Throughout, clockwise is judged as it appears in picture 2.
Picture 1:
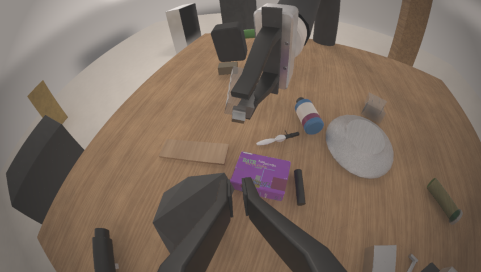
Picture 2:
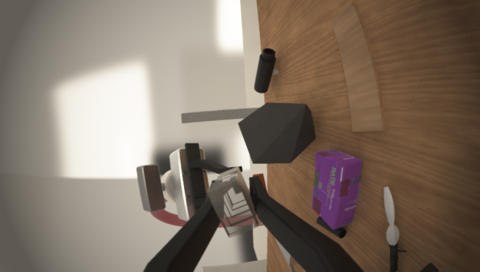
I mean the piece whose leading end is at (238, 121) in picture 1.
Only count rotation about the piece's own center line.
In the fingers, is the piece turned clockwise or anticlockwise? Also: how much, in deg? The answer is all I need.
Anticlockwise, 18°
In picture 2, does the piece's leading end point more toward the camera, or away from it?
Away
